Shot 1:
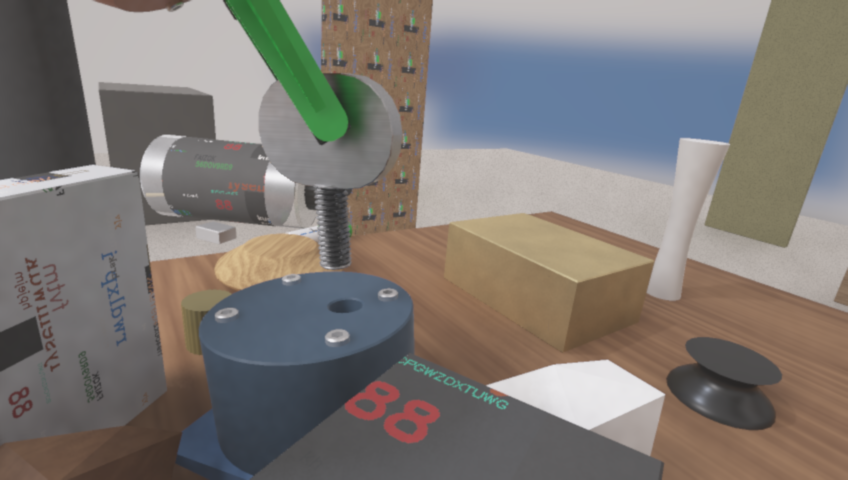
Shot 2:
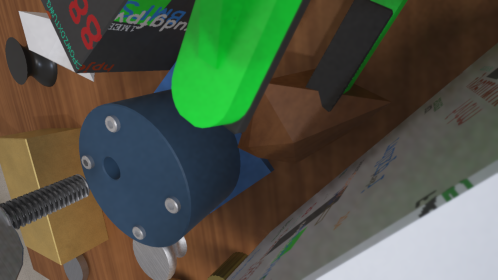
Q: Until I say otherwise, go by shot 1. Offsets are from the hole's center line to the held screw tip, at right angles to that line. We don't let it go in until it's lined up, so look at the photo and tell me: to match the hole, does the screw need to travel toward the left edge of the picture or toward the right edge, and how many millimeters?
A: Toward the right edge, 2.1 mm

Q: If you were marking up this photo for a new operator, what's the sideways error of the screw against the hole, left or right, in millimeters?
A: Left, 2.1 mm

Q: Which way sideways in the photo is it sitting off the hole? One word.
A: left

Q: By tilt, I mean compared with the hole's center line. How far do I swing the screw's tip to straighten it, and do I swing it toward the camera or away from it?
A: 2°, toward the camera

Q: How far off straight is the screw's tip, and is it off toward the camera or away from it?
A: 2°, away from the camera
